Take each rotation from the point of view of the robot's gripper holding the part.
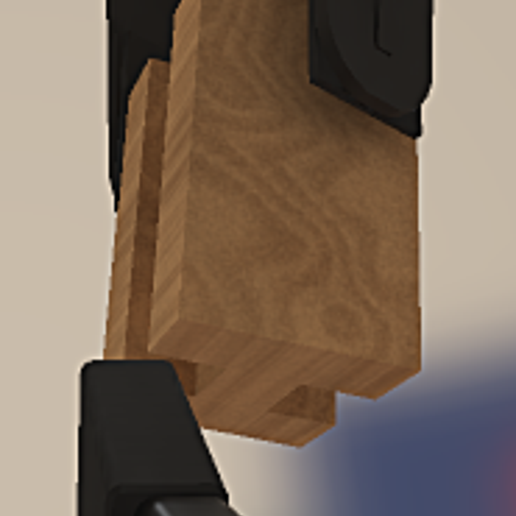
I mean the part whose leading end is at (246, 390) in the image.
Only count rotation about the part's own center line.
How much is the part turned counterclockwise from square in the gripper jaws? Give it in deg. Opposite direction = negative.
-19.1
